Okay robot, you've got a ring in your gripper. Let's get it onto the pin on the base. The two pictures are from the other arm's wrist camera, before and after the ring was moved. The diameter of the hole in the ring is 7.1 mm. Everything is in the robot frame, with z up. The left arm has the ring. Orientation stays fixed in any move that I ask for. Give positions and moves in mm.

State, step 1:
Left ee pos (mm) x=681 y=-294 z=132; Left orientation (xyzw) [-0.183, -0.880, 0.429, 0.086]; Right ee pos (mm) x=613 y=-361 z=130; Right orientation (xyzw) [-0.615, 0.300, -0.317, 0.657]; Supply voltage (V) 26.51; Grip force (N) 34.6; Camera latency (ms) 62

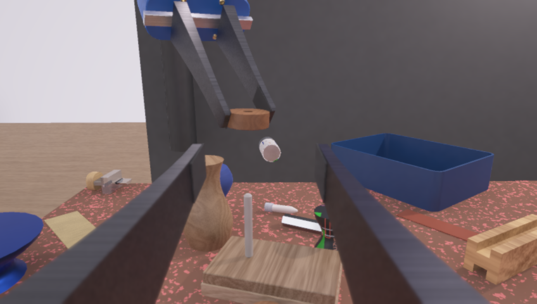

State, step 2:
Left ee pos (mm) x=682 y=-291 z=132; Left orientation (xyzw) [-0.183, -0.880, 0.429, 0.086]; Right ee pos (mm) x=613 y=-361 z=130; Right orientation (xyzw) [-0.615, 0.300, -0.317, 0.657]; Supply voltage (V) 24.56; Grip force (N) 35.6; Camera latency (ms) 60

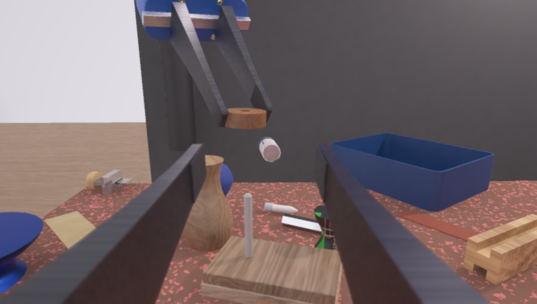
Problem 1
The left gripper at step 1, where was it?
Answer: x=681 y=-294 z=132
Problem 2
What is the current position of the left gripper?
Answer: x=682 y=-291 z=132
